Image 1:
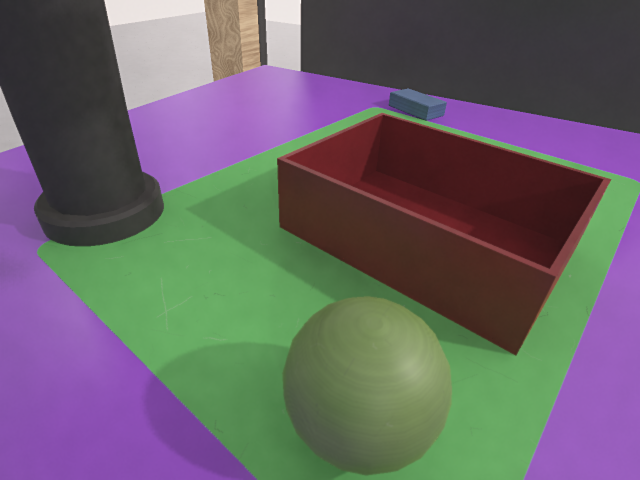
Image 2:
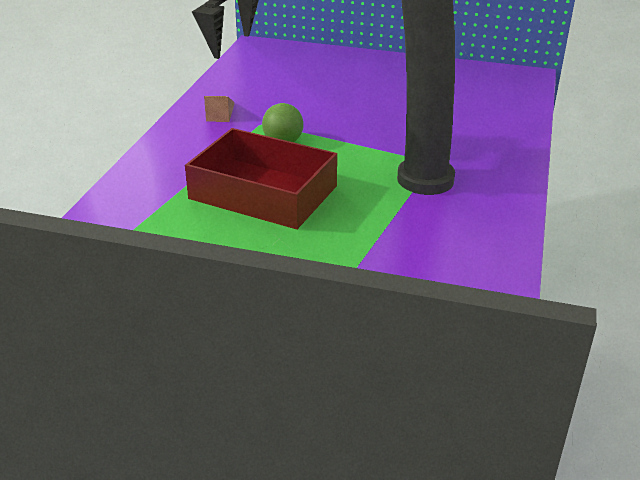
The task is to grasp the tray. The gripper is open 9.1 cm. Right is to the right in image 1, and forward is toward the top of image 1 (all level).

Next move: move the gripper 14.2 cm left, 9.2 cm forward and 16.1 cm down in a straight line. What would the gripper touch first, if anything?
The tray
